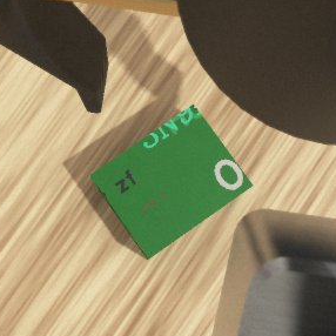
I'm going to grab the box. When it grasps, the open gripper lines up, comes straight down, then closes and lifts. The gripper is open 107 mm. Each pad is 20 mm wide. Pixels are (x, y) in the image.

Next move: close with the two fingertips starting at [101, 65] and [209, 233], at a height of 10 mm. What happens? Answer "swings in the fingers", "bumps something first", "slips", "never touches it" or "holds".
holds
